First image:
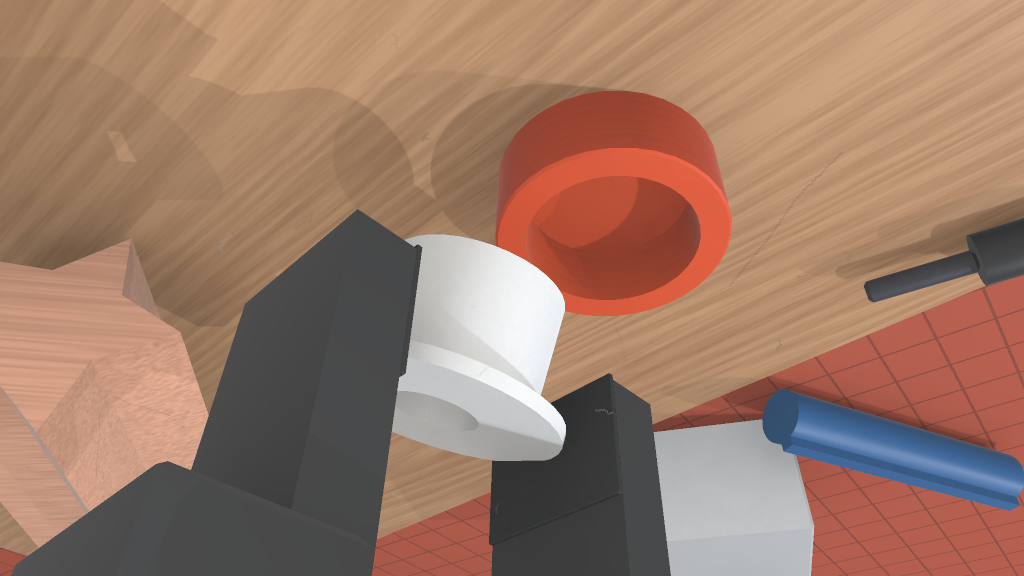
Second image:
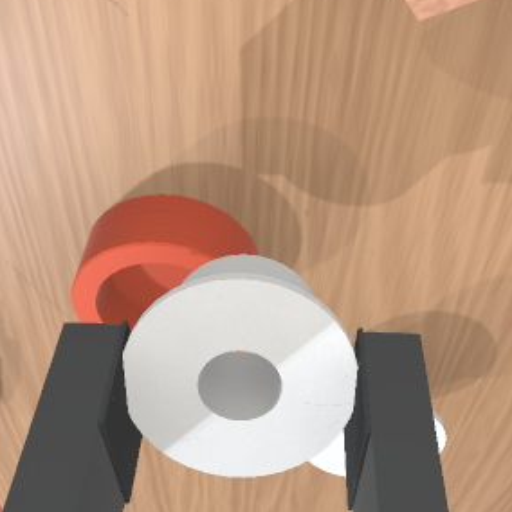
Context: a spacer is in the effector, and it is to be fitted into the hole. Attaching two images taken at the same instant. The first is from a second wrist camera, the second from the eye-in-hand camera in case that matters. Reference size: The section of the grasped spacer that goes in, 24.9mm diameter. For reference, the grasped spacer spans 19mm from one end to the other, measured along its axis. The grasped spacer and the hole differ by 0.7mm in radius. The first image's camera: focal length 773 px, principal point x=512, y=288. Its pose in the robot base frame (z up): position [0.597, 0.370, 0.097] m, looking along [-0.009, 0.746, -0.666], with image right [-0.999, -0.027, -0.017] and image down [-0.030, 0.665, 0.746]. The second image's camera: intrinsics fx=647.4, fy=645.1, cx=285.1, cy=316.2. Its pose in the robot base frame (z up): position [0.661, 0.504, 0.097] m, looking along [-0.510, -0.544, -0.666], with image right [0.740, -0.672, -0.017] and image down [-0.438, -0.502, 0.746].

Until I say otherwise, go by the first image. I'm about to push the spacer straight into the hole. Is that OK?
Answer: No. Tilt the spacer's back end 16 deg right and 13 deg to the near side, pivoting on its leading end. Move the spacer 20 mm right and 4 mm to the far side. Then slide it straight in.
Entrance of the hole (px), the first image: x=612, y=243
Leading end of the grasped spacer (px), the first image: x=477, y=286
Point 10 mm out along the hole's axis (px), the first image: x=617, y=292
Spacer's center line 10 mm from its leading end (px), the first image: x=454, y=351
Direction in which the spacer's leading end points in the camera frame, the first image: [0.28, -0.85, 0.45]
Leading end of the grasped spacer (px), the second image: x=245, y=323
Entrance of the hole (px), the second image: x=165, y=312
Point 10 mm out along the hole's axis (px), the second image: x=157, y=353
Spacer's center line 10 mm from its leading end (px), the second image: x=242, y=354
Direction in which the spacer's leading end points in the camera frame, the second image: [-0.01, -0.47, 0.88]
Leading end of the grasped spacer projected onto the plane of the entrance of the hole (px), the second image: x=249, y=271
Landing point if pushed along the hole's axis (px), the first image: x=481, y=225
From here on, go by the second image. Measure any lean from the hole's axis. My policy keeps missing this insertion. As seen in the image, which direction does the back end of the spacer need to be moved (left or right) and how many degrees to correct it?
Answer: Right, 2 degrees
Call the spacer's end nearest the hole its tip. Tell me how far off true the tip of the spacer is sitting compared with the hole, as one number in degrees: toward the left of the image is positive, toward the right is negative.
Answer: -2°
